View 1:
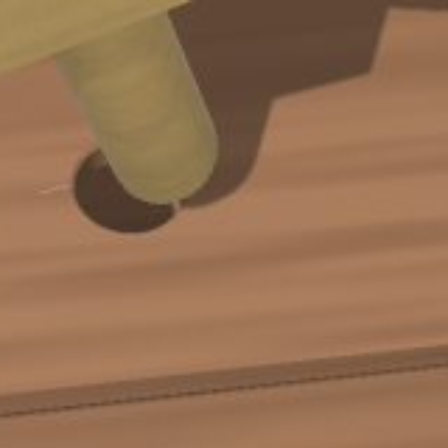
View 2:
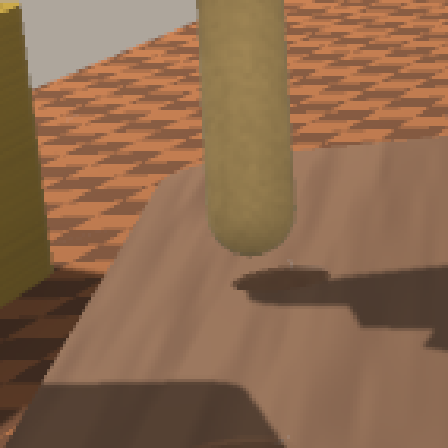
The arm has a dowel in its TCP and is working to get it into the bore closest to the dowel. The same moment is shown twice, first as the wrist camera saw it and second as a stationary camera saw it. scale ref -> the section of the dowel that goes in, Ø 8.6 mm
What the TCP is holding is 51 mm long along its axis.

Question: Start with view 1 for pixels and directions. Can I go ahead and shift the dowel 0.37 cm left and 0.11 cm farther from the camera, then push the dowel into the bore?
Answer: No. Tilt the dowel's upper end 21° right and 6° farther from the camera, pivoting on its tip. Then make that move, and slide it straight in.

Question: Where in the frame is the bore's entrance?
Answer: (130,184)

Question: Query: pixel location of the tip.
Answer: (176,177)

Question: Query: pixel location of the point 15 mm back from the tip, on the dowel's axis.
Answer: (125,68)

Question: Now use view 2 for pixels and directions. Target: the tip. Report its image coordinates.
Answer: (253,254)

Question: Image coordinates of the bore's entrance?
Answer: (283,278)

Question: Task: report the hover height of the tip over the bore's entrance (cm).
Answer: 0.34

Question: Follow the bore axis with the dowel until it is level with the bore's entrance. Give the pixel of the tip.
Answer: (257,288)

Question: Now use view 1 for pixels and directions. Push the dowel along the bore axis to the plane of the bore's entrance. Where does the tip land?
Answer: (171,202)

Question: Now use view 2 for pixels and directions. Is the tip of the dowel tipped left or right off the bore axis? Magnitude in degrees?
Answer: 3° left
